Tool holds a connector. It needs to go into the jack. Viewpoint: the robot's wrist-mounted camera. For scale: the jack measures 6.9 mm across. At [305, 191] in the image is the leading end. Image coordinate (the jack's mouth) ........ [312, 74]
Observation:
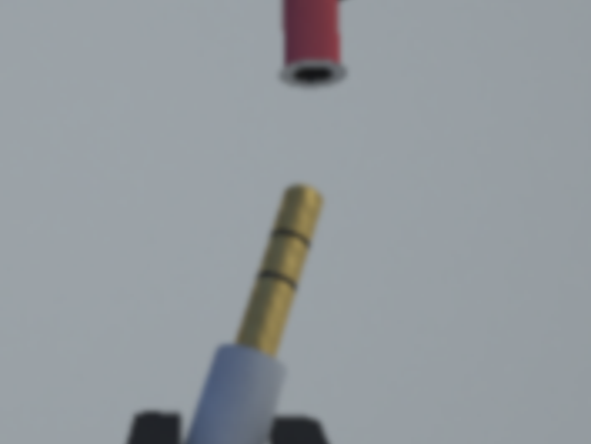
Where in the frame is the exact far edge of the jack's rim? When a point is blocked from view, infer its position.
[312, 82]
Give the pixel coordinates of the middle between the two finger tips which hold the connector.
[225, 424]
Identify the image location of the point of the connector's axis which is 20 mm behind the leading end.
[270, 301]
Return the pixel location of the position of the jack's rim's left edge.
[292, 75]
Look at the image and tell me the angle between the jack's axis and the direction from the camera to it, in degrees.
65.8°
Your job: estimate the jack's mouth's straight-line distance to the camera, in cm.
18.8 cm
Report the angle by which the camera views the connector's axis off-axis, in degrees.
60.9°
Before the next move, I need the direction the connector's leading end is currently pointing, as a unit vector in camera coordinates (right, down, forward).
[0.36, -0.81, 0.46]
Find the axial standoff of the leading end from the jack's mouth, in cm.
2.2 cm
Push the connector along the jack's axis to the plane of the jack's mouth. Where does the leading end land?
[301, 68]
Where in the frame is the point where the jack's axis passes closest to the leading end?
[317, 196]
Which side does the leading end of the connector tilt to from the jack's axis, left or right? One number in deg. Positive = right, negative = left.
16.7
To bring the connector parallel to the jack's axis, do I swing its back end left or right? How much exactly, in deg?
right, 16.7°
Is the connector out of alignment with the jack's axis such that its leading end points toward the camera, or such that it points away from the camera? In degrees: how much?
away, 12.4°
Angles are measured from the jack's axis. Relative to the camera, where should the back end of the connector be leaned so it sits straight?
Away from the camera
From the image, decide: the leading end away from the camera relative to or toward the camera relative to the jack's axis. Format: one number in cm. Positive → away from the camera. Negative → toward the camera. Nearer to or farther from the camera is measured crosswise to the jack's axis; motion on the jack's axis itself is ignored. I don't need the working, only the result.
-0.3
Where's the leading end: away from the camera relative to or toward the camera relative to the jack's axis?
toward
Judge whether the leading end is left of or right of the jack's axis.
left
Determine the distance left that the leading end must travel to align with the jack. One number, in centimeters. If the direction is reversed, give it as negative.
-0.2
